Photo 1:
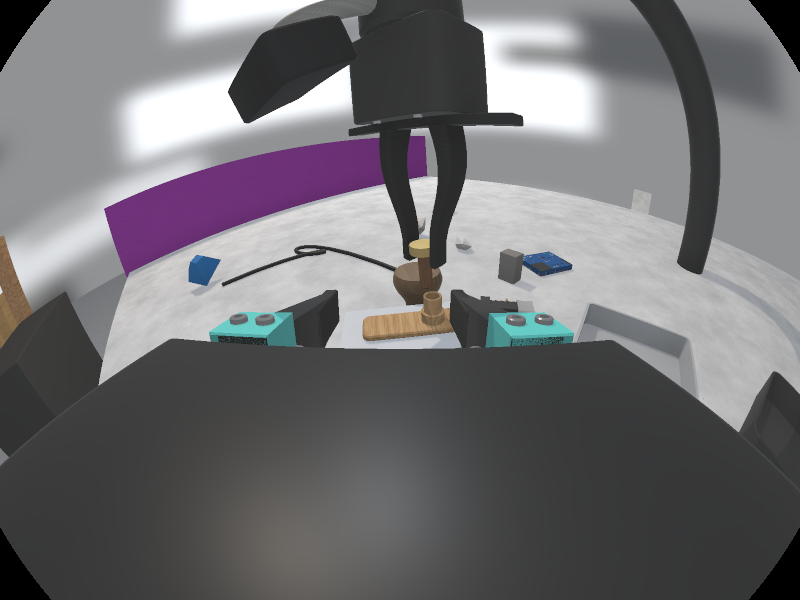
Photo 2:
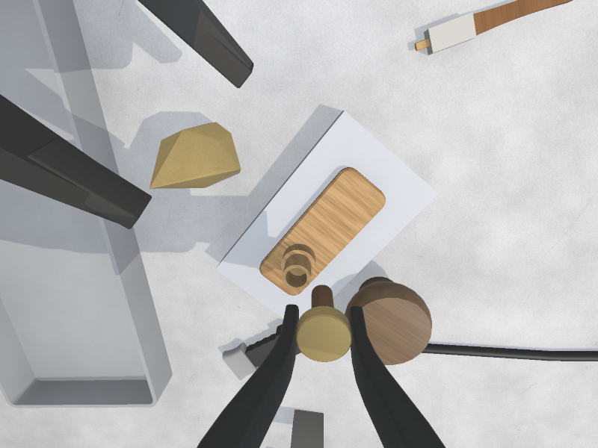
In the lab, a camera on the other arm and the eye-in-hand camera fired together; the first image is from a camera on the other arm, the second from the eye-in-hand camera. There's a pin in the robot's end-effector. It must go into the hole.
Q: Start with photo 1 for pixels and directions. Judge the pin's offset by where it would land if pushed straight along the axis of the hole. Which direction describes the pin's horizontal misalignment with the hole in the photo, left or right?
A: Left

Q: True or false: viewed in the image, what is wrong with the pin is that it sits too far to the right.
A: False

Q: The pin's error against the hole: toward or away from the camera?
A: Away

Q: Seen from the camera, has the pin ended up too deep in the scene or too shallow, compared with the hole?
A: Too deep

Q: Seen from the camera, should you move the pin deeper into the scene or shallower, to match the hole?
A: Shallower

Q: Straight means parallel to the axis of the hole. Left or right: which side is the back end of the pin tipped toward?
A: Left

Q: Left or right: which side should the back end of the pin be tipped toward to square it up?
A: Right
